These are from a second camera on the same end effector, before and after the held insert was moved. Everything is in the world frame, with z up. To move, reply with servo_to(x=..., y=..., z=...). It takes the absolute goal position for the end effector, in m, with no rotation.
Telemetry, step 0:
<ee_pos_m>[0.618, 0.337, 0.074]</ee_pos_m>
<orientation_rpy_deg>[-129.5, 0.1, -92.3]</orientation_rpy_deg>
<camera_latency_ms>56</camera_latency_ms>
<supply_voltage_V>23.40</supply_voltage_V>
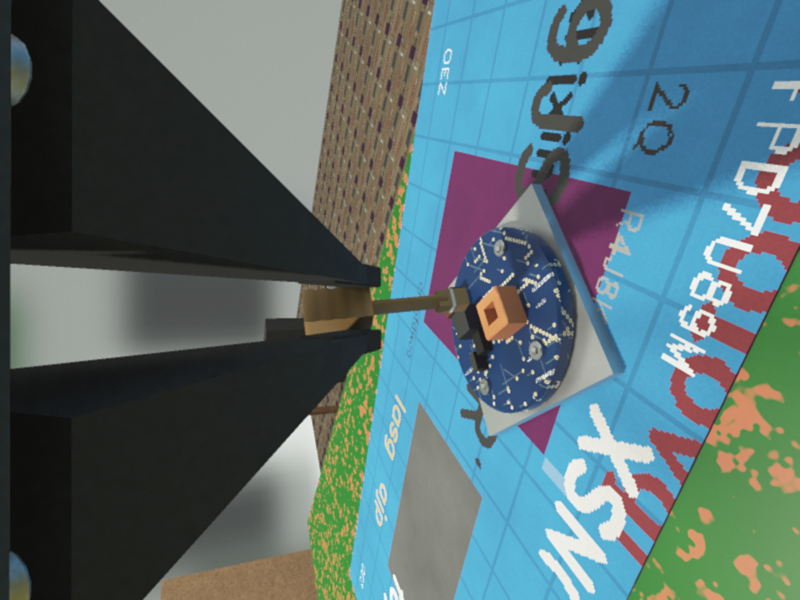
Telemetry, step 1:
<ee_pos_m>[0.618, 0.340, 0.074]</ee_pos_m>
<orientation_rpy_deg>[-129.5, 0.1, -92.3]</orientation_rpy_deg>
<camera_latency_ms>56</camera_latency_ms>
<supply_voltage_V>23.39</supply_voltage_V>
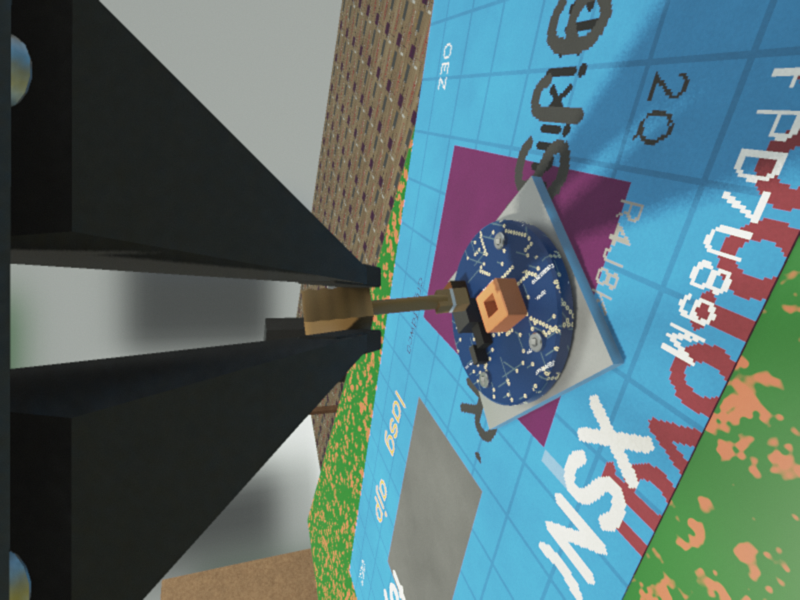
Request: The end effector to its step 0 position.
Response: servo_to(x=0.618, y=0.337, z=0.074)
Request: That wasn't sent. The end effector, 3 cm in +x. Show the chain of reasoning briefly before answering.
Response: Now at [0.618, 0.340, 0.074]
Move by [0.030, 0.000, 0.000]
x: 0.618 + 0.030 = 0.648
y: 0.340 + 0.000 = 0.340
z: 0.074 + 0.000 = 0.074
=> servo_to(x=0.648, y=0.340, z=0.074)
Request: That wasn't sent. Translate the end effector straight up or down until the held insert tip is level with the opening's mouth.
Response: servo_to(x=0.618, y=0.340, z=0.062)
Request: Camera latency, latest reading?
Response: 56 ms
